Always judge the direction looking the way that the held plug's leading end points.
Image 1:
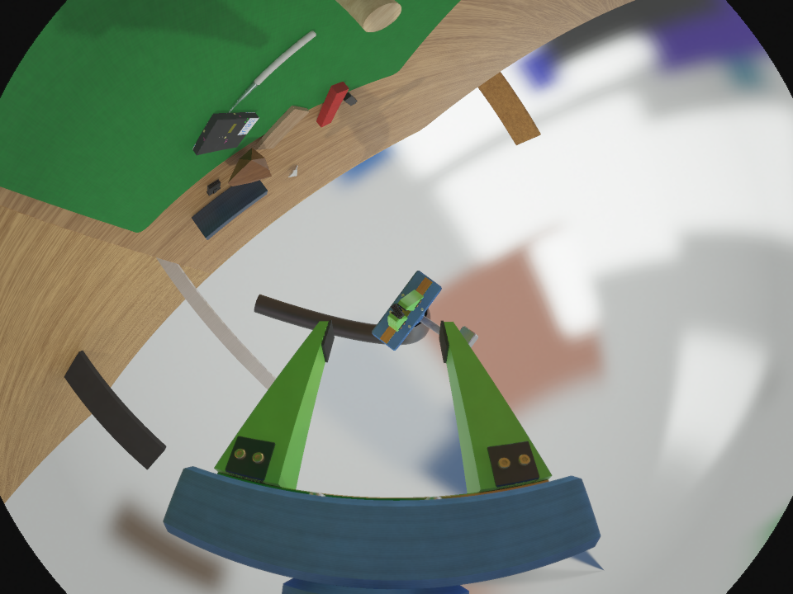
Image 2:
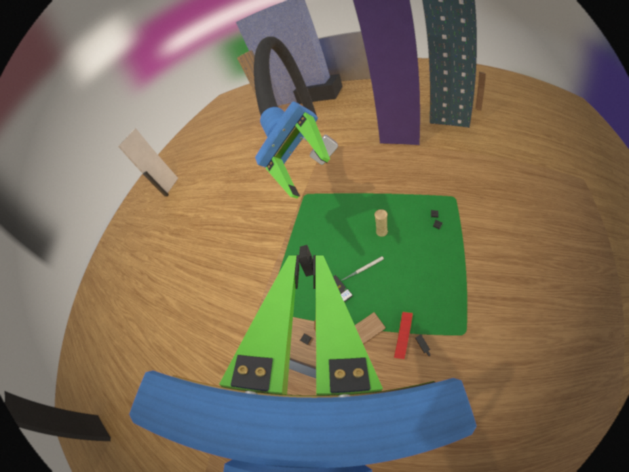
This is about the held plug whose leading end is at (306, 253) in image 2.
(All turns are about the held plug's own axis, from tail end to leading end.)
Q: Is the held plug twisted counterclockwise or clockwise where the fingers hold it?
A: Counterclockwise
